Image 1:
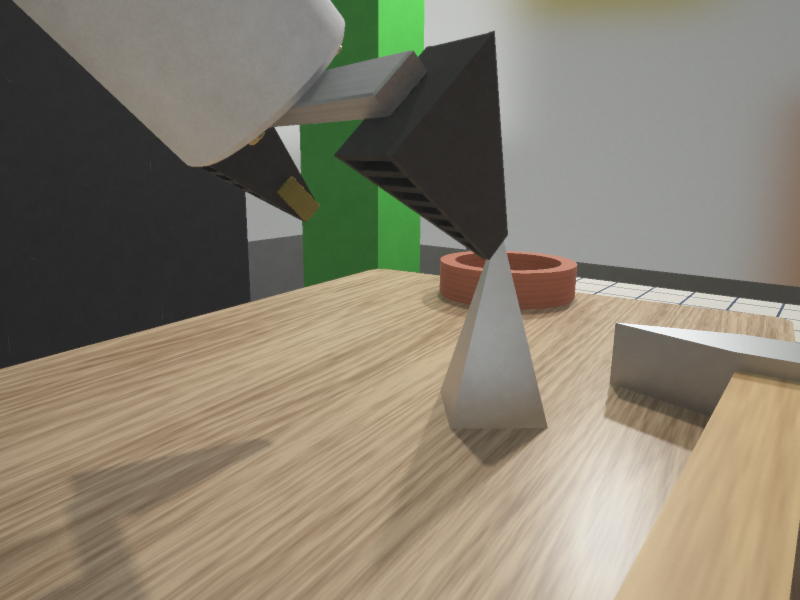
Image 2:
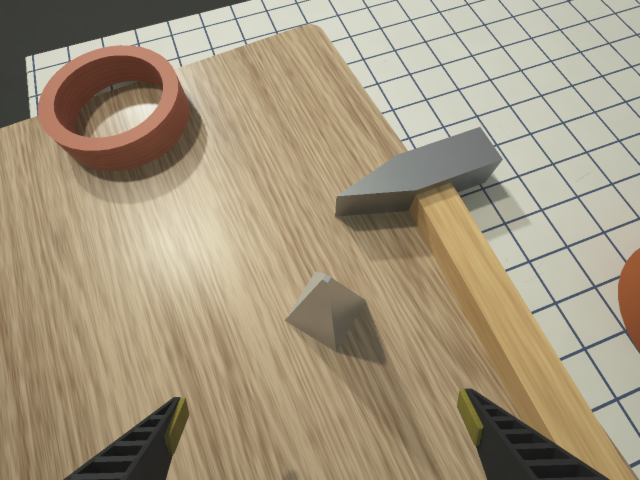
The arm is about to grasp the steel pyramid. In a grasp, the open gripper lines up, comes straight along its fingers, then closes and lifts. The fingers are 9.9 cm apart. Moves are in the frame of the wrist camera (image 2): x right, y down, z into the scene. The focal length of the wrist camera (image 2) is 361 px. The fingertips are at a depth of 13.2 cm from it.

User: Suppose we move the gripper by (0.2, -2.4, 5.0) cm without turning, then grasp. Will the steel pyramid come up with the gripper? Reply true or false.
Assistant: false

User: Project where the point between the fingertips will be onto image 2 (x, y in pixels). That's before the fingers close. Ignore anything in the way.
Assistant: (327, 310)

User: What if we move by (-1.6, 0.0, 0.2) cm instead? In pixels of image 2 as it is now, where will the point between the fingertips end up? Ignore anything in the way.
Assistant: (279, 399)

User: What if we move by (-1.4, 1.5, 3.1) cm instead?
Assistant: (292, 404)

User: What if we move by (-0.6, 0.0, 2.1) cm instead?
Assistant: (307, 379)

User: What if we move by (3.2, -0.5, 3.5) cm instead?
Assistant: (390, 357)
